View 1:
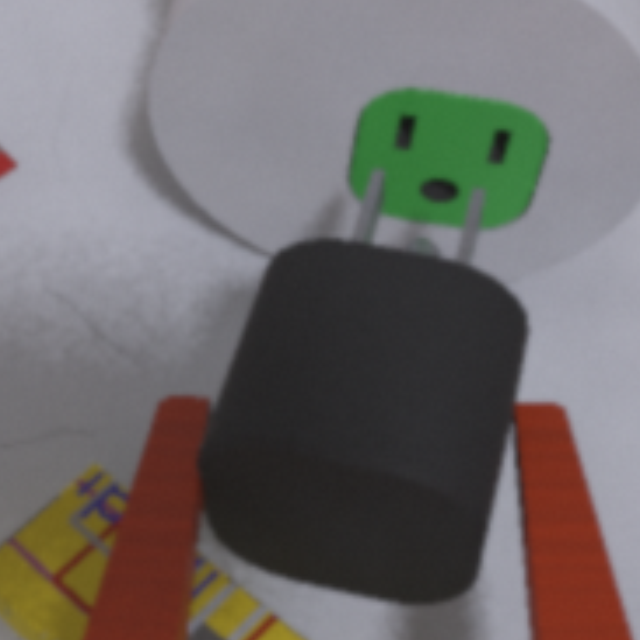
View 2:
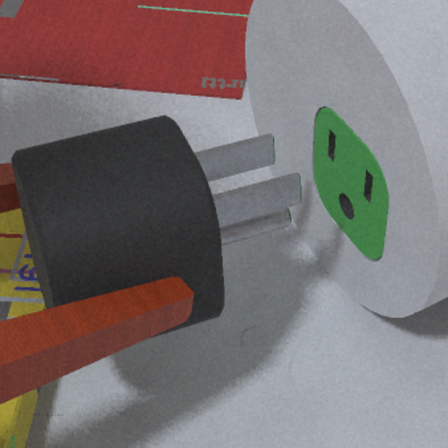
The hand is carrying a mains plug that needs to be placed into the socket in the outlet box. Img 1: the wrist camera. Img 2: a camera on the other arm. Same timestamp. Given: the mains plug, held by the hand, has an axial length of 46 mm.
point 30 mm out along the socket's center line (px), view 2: [207, 243]
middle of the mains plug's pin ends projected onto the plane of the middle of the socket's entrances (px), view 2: [342, 166]
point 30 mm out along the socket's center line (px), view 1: [429, 349]
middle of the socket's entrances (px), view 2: [348, 185]

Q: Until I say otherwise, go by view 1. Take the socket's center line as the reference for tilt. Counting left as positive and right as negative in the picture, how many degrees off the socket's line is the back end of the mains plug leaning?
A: 8°

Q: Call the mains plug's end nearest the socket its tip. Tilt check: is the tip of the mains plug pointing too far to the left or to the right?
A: right

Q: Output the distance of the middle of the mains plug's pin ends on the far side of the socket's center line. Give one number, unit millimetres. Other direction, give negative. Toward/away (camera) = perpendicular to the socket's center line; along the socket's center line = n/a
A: -3.2

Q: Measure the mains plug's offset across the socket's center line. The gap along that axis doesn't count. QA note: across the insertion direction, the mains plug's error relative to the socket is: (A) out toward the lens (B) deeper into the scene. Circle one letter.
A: A
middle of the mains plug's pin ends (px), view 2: [287, 189]

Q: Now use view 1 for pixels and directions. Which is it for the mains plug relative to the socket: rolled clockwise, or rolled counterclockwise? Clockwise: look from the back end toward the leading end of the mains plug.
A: counterclockwise

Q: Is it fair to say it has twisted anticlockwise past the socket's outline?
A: Yes
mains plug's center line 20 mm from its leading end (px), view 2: [184, 217]
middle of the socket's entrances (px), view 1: [446, 164]

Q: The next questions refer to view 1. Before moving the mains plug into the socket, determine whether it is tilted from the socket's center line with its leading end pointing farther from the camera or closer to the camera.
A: farther
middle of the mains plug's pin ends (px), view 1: [426, 219]
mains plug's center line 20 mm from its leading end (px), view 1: [391, 343]
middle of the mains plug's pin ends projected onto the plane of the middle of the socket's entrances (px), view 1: [433, 147]
